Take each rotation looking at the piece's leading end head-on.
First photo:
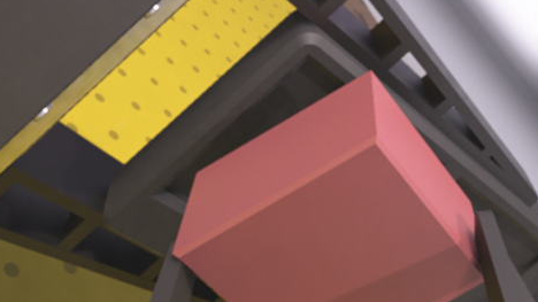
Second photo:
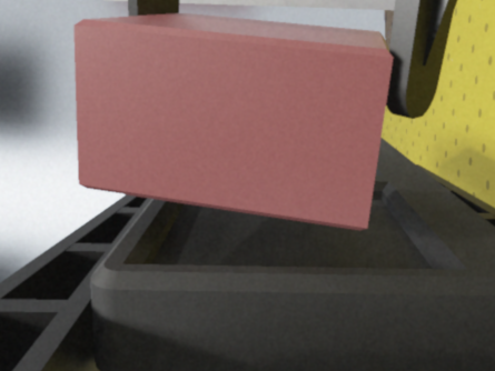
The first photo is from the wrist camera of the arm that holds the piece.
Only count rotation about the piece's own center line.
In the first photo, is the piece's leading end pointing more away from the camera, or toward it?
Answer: Away

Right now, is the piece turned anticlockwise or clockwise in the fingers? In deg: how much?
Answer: 31.2 degrees clockwise

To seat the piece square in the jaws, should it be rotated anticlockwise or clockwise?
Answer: Anticlockwise
